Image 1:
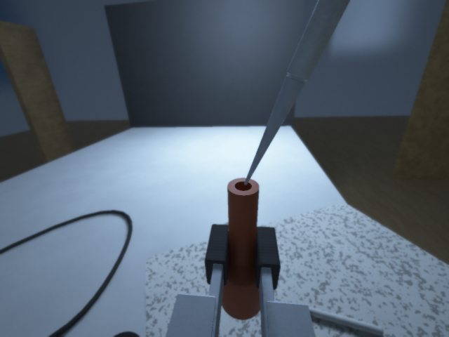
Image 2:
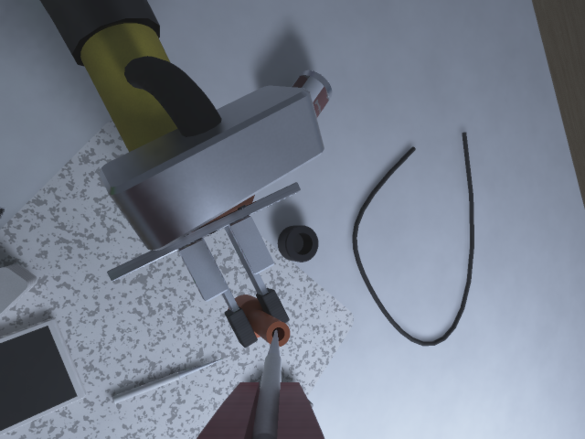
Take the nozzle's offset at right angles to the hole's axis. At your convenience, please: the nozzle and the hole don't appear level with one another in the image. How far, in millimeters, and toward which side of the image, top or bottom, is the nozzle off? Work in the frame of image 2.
Toward the top, 2.4 mm
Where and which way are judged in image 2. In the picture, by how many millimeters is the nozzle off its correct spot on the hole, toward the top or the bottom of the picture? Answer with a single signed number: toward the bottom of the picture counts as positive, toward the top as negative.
-2.4 mm
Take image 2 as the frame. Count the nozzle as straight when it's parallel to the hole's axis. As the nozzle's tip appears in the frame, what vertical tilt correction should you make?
Tip tilted down
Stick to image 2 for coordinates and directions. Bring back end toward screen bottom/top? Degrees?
Toward screen top, 4°
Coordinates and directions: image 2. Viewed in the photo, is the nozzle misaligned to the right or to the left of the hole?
Left
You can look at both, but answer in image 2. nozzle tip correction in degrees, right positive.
-20
